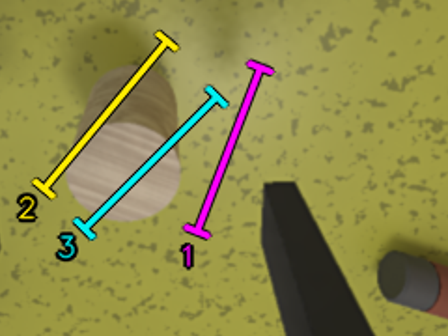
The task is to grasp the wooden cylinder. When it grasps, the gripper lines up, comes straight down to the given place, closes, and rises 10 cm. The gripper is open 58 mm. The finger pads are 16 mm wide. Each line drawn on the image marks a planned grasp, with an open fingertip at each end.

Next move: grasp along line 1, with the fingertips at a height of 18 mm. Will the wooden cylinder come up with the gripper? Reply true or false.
false
